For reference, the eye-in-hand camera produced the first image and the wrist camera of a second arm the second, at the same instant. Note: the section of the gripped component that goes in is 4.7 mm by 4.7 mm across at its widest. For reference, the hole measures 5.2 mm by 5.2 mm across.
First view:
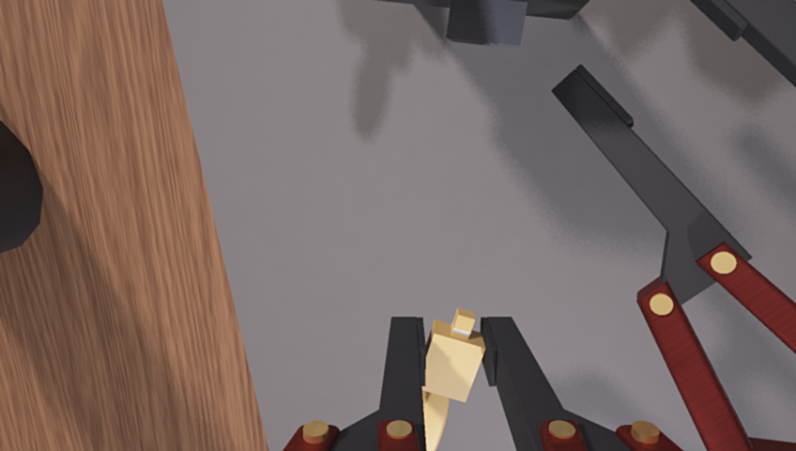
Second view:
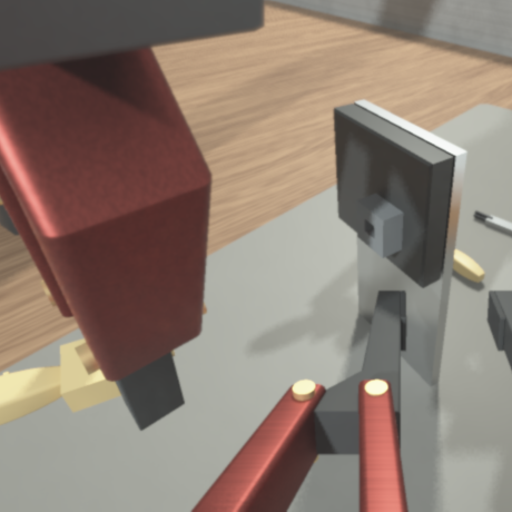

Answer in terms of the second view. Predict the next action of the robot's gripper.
Tilt the gripped component's rear end 6.7 degrees toward the bottom of the picture and 6.2 degrees toward the viewer, pivoting on its leading end. Twist it 7.4 degrees anticlockwise, as seen from its rear end. Move the gripped component 8.1 mm toward the top of the picture. Then guide it straight in.
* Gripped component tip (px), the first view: x=466, y=313
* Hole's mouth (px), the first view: x=484, y=43
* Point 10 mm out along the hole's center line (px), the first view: x=477, y=90
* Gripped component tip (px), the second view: x=172, y=344
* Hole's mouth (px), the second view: x=369, y=229
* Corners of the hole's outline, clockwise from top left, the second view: x=365, y=219, x=373, y=226, x=373, y=239, x=365, y=231
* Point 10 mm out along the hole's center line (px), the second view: x=344, y=239
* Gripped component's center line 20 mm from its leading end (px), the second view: x=82, y=373
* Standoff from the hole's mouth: 66.7 mm
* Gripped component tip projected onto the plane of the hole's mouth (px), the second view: x=379, y=251
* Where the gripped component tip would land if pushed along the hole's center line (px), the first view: x=510, y=47
